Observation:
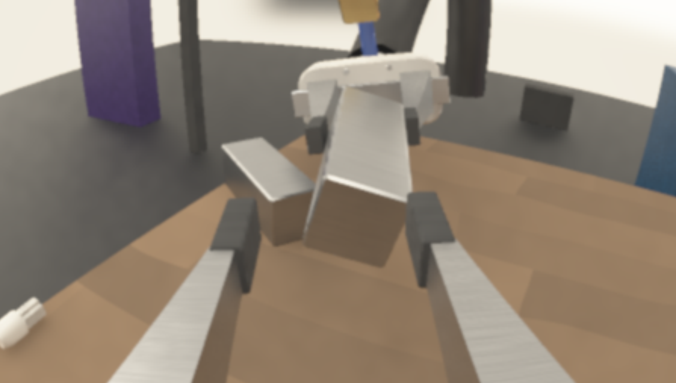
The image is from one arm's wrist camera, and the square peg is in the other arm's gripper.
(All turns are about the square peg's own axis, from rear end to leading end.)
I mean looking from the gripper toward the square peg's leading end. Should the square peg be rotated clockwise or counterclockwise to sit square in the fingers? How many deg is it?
Clockwise, 24.6°
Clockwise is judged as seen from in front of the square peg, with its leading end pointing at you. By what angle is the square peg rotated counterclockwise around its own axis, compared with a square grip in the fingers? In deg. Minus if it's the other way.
-24.6
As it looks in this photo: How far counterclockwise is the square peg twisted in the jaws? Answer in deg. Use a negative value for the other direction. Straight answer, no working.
-24.6
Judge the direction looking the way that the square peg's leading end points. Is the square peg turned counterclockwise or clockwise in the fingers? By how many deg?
Counterclockwise, 24.6°
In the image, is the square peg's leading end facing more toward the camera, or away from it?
Toward
